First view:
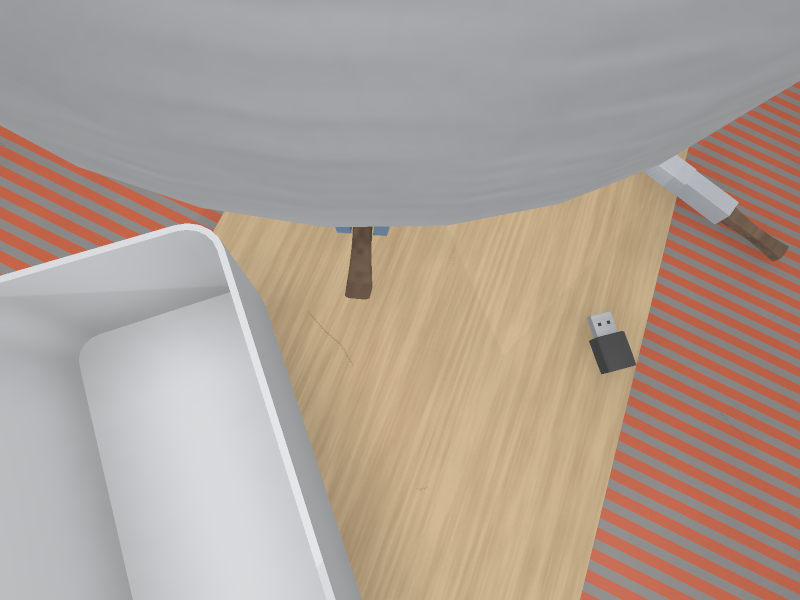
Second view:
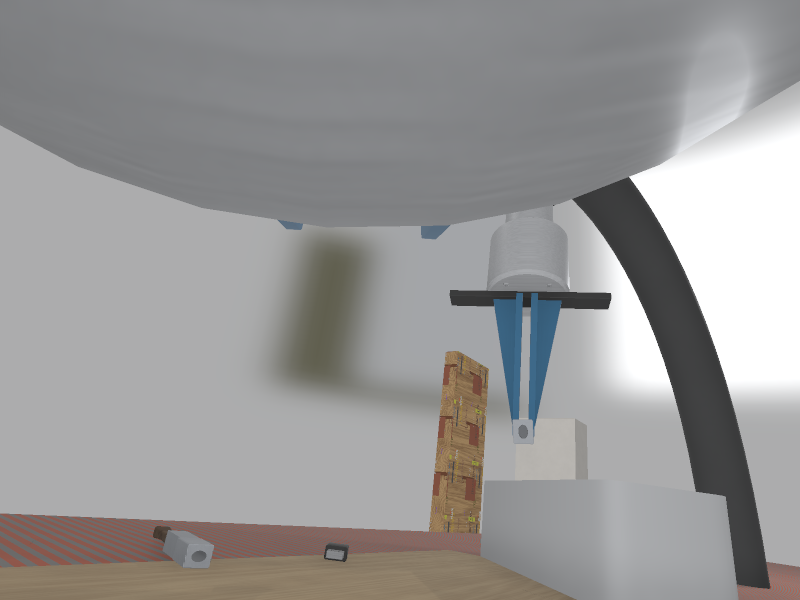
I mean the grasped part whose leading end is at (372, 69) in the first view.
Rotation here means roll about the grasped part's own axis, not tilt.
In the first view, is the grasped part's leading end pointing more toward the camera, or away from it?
away

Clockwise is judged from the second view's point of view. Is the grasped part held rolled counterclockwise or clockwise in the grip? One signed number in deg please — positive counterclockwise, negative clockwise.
+4
